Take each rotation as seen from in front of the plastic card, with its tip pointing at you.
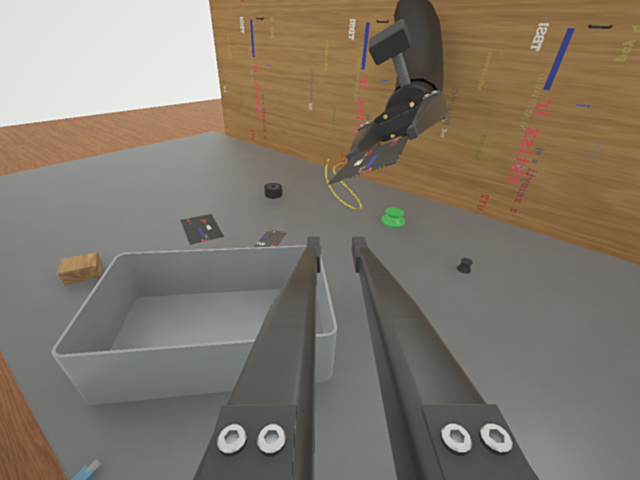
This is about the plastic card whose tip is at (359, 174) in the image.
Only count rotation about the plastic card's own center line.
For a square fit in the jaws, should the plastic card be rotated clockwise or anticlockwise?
anticlockwise
